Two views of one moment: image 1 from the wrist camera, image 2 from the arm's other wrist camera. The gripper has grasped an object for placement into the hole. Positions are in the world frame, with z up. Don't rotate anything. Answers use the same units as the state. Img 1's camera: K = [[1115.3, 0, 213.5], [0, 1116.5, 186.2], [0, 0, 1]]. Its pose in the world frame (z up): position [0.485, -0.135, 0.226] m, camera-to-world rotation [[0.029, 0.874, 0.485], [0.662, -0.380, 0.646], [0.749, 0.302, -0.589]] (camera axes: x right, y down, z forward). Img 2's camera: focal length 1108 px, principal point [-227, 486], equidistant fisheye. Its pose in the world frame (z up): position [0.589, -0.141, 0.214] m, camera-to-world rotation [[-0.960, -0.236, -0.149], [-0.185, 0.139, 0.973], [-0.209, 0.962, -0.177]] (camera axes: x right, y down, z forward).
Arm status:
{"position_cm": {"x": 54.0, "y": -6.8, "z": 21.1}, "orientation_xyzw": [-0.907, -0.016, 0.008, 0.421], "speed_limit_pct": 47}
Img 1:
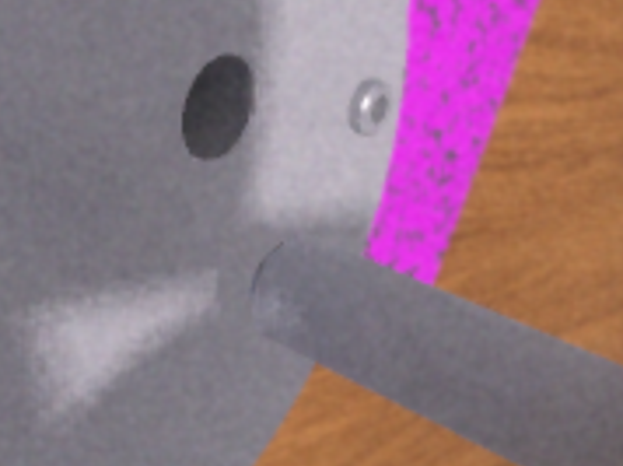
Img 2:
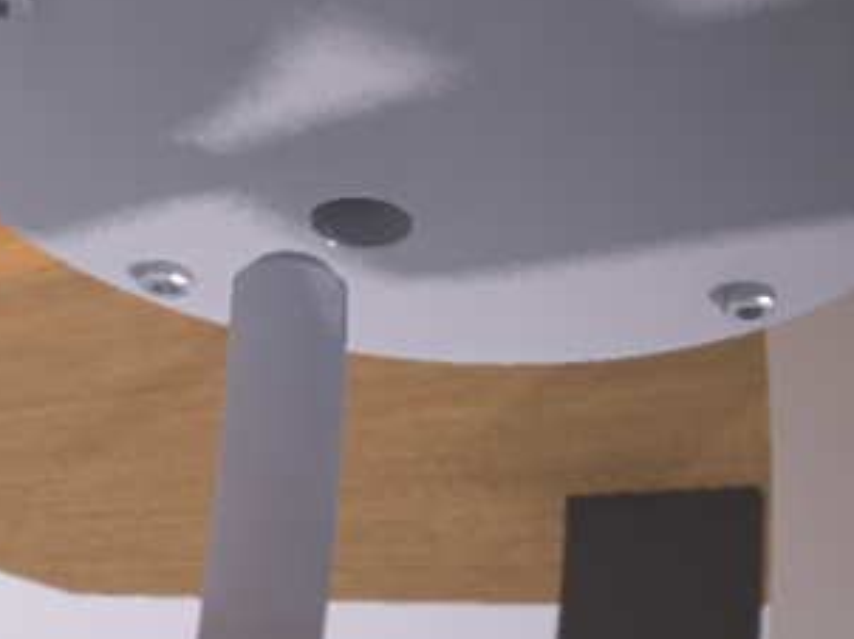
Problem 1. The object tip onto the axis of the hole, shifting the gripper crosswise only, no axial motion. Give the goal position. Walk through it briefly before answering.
Now at {"x": 54.0, "y": -6.8, "z": 21.1}
Move by {"x": -1.2, "y": 0.5, "z": 0.0}
x: 54.0 - 1.2 = 52.8
y: -6.8 + 0.5 = -6.3
z: 21.1 + 0.0 = 21.1
Final answer: {"x": 52.8, "y": -6.3, "z": 21.1}

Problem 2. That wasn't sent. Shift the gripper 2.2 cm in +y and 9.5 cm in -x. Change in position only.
{"x": -9.5, "y": 2.2, "z": 0.0}
